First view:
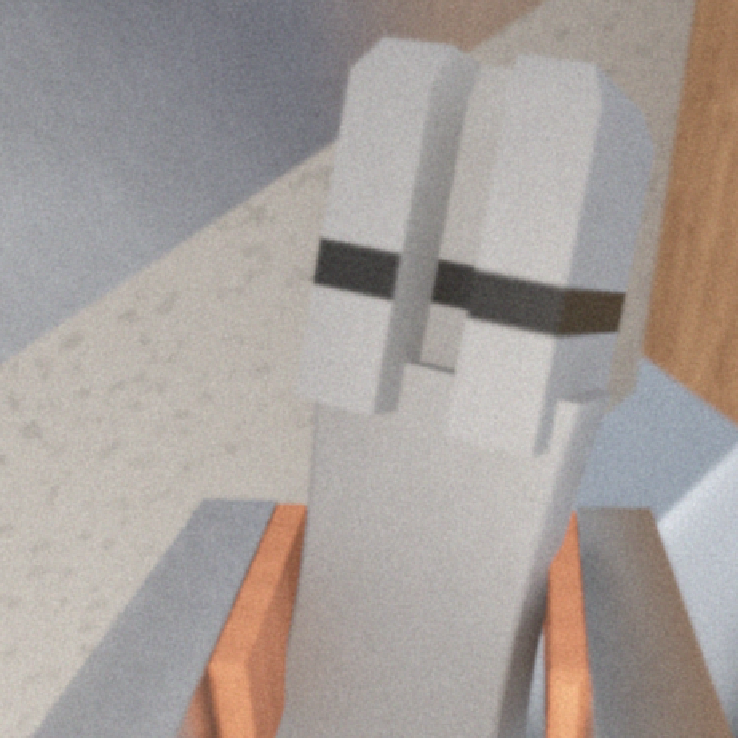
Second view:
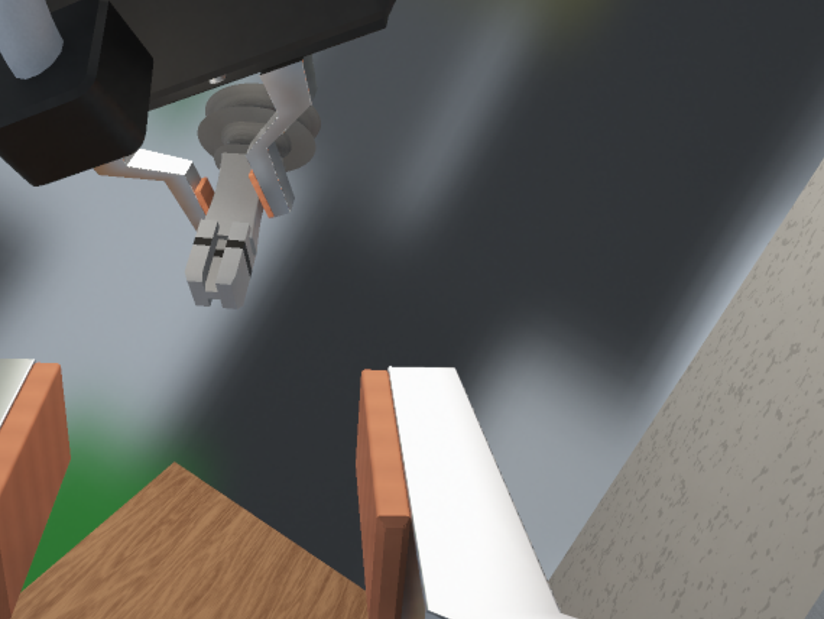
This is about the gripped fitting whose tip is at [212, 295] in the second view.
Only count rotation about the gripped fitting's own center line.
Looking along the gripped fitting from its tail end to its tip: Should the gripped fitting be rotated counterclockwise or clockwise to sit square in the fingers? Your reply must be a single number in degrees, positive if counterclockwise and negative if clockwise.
-19
